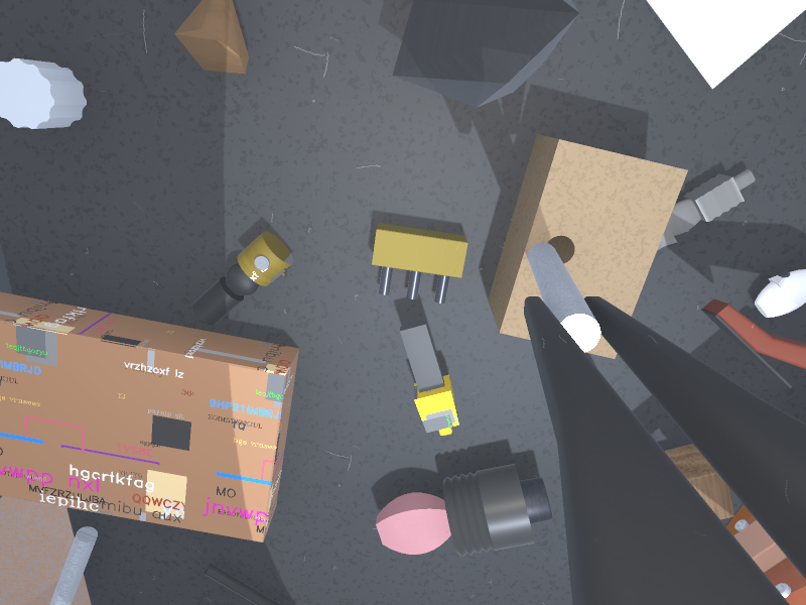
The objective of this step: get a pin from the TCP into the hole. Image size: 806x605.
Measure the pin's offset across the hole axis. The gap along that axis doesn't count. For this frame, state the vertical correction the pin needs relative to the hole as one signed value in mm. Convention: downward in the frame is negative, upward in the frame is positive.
+2.1 mm

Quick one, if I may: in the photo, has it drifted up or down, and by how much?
Down, 2.1 mm

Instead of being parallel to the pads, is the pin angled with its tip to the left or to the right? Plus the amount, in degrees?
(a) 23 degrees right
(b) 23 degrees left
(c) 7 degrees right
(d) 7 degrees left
c

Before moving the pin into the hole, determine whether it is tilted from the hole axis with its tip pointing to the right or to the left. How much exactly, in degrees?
5 degrees right

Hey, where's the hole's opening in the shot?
(559, 250)

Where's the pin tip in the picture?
(542, 256)

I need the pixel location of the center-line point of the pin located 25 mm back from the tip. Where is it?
(551, 276)

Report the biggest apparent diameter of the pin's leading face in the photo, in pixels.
29

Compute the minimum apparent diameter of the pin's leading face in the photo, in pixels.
27

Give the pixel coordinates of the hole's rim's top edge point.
(561, 235)

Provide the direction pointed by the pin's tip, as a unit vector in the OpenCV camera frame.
[0.12, -0.32, 0.94]

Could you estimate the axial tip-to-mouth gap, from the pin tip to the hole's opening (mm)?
0.9

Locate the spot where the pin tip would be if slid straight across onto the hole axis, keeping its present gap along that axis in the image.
(560, 250)

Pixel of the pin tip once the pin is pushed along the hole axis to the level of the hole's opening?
(541, 255)
